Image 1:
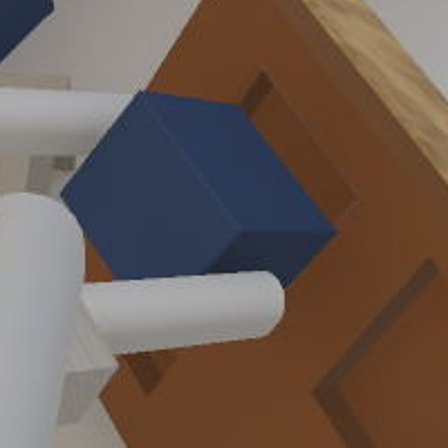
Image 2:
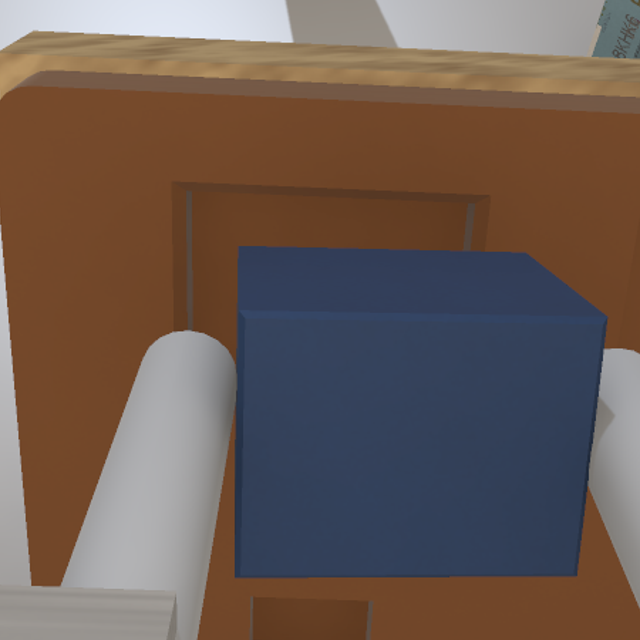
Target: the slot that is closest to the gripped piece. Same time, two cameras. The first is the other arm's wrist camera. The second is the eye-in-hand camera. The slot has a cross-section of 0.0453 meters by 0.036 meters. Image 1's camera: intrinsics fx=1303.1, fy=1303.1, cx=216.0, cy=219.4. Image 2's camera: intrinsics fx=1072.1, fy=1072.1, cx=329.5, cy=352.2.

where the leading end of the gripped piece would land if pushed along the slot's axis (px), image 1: [274, 214]
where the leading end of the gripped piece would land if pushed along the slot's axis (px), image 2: [374, 330]
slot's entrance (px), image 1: [265, 181]
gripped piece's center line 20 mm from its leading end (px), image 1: [196, 213]
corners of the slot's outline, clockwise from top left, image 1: [257, 69], [351, 196], [273, 294], [189, 168]
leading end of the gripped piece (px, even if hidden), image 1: [246, 214]

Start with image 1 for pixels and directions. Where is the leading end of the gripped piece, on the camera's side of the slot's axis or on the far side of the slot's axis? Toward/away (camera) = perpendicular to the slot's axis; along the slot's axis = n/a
camera's side

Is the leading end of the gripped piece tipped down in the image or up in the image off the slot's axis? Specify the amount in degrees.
2 deg down

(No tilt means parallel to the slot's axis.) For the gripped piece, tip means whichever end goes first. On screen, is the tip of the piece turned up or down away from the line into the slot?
down
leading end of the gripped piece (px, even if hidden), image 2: [377, 356]
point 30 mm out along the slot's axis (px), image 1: [178, 181]
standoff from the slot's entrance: 10 mm
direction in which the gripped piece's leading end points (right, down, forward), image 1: [0.61, 0.02, 0.79]

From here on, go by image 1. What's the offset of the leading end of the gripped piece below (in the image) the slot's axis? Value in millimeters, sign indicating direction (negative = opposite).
8

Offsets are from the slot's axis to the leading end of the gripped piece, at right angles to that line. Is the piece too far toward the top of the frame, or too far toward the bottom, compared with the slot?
Too far toward the bottom
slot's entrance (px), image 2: [326, 308]
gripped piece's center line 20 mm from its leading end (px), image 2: [395, 399]
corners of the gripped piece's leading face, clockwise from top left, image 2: [243, 249], [519, 256], [500, 455], [239, 454]
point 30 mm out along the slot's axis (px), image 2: [326, 392]
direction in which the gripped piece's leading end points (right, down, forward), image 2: [-0.08, -0.29, 0.95]

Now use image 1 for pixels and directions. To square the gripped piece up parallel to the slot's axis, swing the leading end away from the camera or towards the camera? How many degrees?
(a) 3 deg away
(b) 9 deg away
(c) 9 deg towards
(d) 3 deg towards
c

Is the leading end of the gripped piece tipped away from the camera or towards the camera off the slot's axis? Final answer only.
away

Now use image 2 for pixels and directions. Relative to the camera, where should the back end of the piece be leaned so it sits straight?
Away from the camera

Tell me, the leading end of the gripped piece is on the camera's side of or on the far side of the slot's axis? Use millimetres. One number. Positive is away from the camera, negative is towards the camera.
4

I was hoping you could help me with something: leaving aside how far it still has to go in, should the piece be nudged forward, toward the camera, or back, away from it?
forward

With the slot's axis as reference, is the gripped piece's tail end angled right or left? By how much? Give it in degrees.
5 deg right
